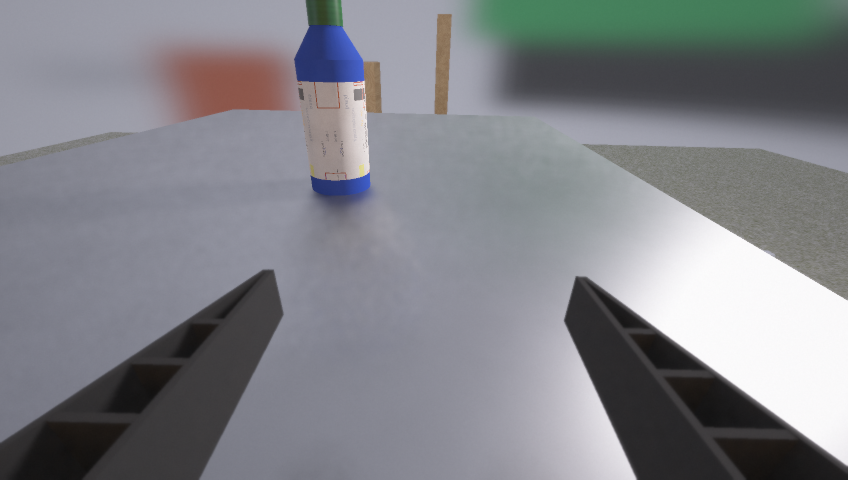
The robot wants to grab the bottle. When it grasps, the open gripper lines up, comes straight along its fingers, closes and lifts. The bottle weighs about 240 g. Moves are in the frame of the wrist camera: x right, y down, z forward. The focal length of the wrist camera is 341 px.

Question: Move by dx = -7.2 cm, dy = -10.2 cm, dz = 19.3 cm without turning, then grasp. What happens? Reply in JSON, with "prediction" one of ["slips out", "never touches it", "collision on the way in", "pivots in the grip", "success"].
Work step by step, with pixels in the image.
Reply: Open fingertips: [290, 139] and [391, 141]
Their height above the table: 5.1 cm
Way in: clear.
Between the pads: nothing. They close 0.3 cm short of it.
Answer: {"prediction": "never touches it"}

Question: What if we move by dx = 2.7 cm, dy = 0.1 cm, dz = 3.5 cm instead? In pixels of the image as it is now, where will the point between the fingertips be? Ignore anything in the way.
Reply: [491, 284]

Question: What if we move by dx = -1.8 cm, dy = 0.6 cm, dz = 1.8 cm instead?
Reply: [372, 305]

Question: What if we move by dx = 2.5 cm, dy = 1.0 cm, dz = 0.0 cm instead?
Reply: [506, 329]

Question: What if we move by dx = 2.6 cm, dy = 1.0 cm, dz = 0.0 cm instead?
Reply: [512, 327]

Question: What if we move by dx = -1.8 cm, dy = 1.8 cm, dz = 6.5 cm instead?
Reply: [386, 310]

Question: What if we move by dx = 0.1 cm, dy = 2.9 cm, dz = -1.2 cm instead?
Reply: [426, 414]

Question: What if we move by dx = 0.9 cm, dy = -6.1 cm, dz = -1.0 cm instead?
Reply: [456, 77]
